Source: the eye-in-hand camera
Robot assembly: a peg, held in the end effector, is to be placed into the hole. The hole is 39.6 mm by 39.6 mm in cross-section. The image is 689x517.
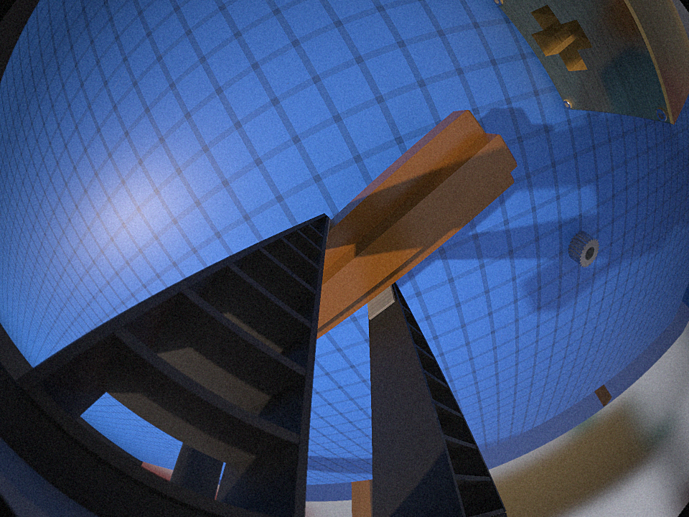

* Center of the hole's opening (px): (560, 39)
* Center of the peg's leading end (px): (486, 144)
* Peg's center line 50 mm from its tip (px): (406, 213)
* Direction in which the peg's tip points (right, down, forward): [0.72, -0.62, -0.32]
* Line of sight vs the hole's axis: 43 degrees
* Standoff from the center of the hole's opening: 83.3 mm
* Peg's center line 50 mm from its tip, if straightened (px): (407, 215)
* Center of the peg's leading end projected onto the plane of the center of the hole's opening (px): (577, 61)
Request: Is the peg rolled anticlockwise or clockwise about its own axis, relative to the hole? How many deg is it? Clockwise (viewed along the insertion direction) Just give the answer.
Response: 0 degrees
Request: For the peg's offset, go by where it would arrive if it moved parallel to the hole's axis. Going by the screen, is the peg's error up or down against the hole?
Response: The error is down on the screen.
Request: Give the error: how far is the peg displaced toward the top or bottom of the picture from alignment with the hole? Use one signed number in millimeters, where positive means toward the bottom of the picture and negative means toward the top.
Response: +14.8 mm
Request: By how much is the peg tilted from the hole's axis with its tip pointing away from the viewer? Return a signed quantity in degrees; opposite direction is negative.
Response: 0
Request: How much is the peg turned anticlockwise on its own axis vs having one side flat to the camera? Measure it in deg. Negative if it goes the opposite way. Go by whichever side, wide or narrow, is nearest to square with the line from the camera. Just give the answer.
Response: -21
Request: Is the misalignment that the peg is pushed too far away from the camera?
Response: Yes
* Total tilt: 1 degree
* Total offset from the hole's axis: 14.9 mm
